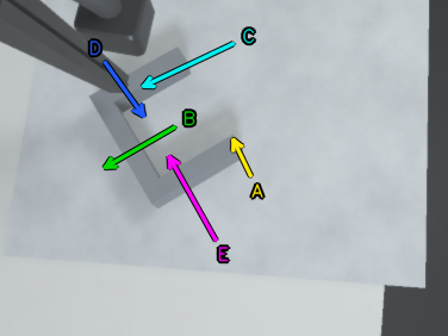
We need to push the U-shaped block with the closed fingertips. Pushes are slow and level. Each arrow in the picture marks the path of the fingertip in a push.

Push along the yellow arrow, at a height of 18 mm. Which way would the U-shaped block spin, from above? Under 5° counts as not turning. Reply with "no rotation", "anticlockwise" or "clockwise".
anticlockwise
